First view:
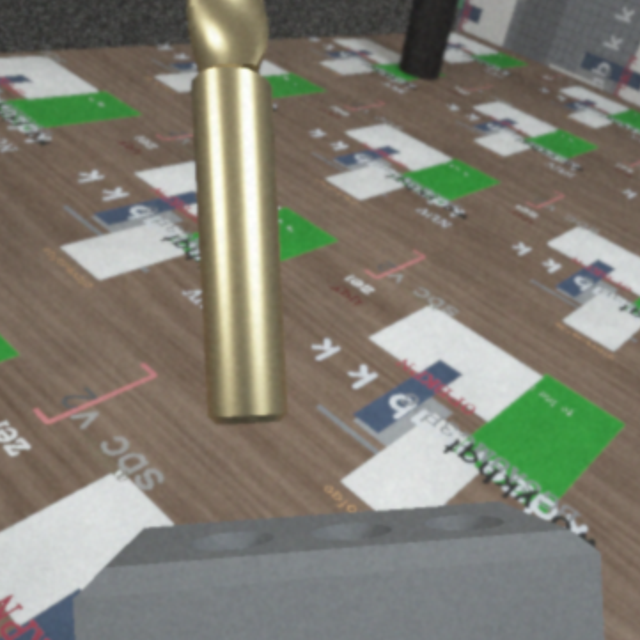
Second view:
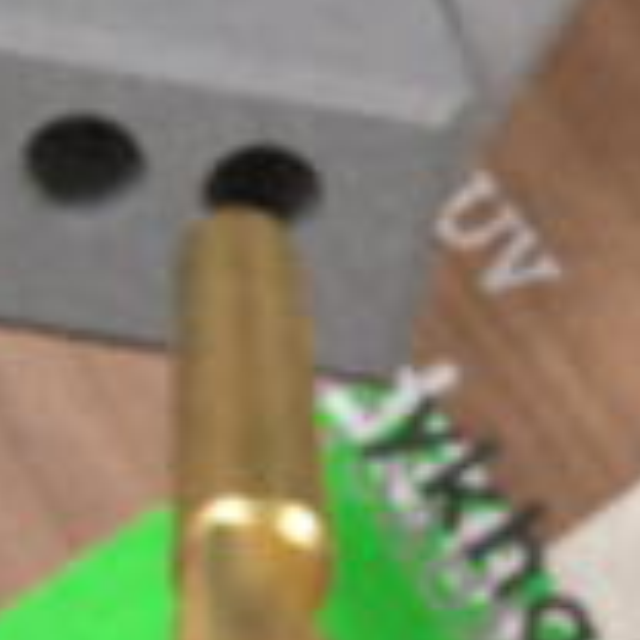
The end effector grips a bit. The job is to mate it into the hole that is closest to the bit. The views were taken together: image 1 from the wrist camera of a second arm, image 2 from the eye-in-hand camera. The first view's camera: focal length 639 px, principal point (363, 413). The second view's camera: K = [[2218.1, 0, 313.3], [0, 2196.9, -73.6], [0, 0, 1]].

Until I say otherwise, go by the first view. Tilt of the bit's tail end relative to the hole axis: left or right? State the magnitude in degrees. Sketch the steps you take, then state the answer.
Leading end at (248, 422)
30 mm back along its center line: (232, 101)
If it were straight, that would be at (232, 101)
The difference has a component of 0.0 px right
At about 10.94 px/mm, that's 0.0 / 10.94 = 0.0 mm
Its tail end leans asin(0.0 / 30) = 0° that way
=> 0 degrees
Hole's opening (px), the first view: (231, 540)
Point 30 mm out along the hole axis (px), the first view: (215, 223)
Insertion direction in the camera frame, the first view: [0.05, 1.00, 0.01]
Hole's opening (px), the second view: (262, 201)
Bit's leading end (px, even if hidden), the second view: (235, 262)
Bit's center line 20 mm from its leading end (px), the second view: (244, 440)
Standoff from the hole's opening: 11.1 mm
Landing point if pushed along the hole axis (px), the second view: (231, 184)
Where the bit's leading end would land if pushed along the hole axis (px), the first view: (254, 540)

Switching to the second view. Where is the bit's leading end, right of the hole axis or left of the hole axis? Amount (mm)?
1.9 mm left
